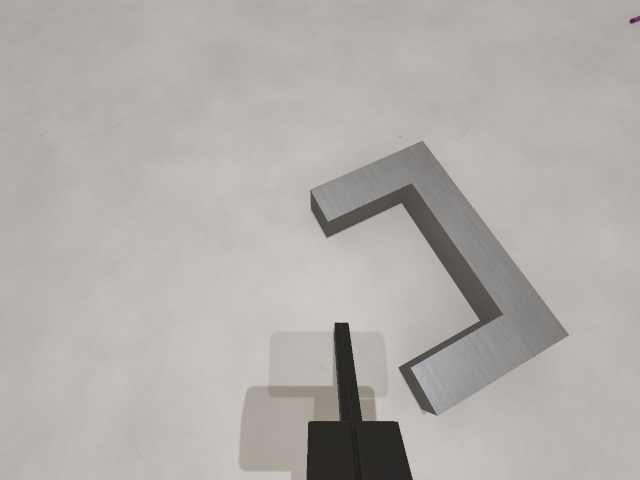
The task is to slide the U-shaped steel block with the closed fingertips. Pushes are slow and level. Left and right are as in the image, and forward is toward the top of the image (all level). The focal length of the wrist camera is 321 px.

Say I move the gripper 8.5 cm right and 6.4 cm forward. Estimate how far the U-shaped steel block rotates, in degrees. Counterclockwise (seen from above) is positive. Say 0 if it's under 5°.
0
